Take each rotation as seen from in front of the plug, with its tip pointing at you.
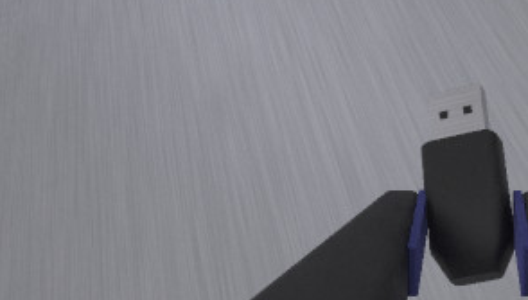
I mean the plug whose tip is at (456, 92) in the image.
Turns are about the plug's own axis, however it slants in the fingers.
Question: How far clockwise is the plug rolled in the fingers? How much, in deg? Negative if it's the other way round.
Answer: 17
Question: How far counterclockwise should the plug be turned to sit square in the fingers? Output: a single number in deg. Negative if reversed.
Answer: 17
